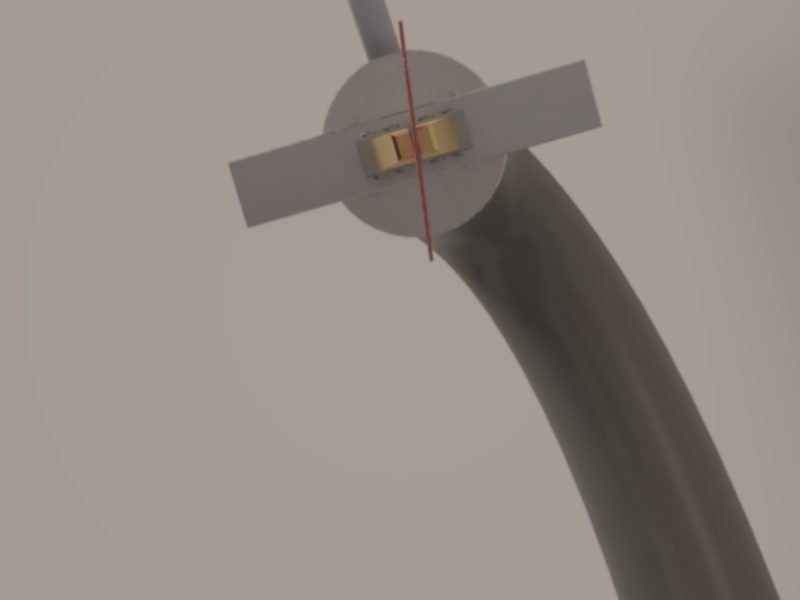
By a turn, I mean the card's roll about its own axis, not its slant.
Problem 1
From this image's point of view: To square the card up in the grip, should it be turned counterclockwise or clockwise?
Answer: Counterclockwise

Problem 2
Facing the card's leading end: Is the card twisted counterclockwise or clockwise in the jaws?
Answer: Clockwise

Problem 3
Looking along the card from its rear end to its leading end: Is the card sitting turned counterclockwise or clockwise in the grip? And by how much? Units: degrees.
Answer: Counterclockwise, 8.3°

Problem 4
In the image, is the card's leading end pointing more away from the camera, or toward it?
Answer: Toward
